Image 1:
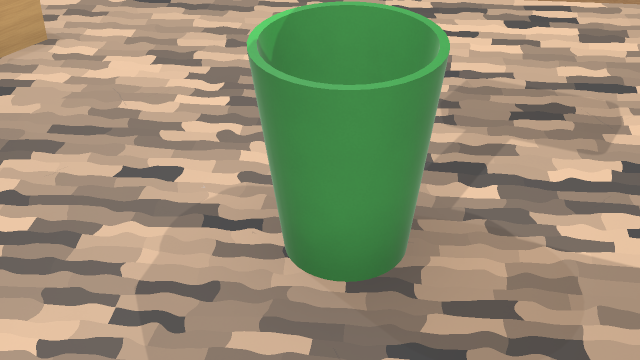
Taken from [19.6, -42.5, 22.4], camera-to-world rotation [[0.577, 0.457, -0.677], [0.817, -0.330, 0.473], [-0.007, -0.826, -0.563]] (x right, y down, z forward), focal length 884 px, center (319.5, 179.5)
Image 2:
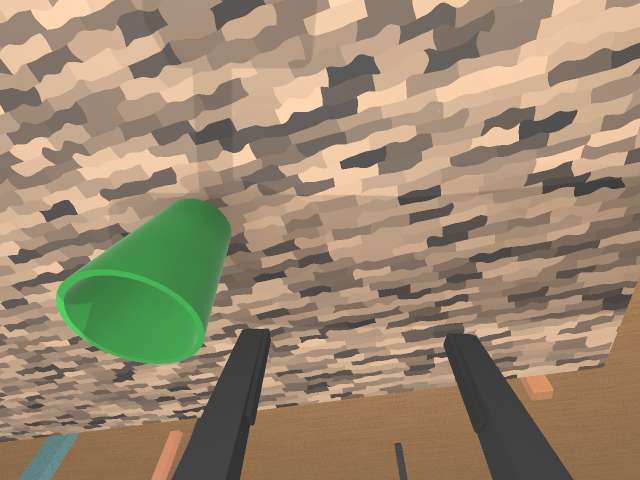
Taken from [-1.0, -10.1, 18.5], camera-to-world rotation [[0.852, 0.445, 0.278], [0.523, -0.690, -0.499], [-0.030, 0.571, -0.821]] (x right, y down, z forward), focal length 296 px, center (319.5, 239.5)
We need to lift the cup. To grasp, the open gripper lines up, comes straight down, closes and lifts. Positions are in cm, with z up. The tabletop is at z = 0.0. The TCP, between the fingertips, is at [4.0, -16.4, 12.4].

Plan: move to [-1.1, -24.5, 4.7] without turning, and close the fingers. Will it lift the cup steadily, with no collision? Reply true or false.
true

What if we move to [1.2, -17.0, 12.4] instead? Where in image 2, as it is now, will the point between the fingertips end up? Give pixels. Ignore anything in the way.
[272, 314]

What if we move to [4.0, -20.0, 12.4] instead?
[301, 385]

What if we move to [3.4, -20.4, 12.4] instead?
[284, 386]

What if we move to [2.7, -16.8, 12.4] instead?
[314, 328]

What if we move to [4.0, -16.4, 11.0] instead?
[352, 303]

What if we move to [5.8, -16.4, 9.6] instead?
[386, 294]

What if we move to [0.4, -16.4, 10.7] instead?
[266, 254]

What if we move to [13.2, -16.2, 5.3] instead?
[475, 289]
